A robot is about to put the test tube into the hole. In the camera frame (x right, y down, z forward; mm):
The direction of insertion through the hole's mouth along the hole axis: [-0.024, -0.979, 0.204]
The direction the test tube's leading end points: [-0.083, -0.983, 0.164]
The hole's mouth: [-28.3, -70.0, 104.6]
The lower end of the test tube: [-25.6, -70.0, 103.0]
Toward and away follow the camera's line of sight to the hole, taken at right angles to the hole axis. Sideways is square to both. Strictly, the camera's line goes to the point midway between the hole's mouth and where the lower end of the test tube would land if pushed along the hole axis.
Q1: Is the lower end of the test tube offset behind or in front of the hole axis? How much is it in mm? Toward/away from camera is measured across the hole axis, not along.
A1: 2.2 mm in front
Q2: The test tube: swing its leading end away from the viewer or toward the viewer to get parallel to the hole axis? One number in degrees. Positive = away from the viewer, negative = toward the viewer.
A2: 1
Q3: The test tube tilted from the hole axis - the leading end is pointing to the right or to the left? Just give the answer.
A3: left
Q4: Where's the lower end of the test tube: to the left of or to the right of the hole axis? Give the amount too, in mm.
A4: 2.1 mm right
